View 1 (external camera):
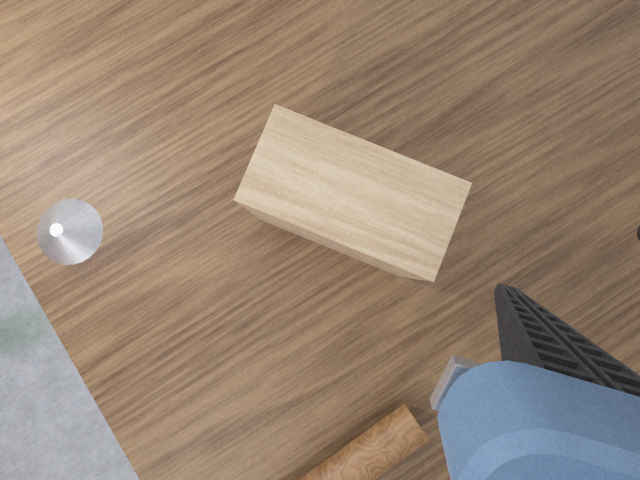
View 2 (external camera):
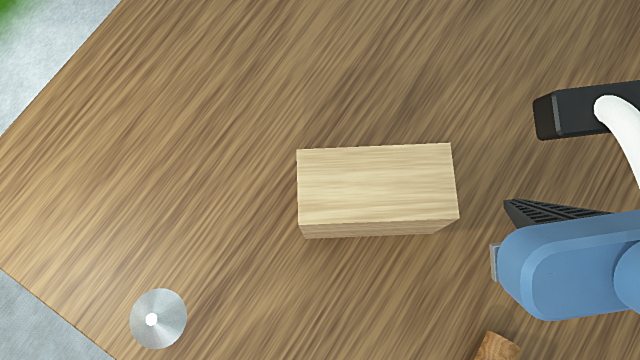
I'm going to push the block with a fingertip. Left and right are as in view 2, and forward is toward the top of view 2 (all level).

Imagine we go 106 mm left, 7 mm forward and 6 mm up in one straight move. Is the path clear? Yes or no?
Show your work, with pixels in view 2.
Path of the gripper's tip: [510, 203] to [388, 194]
Height above the table: 74 mm to 80 mm
After 42 mm, a finger hits the block at [459, 214].
Answer: No
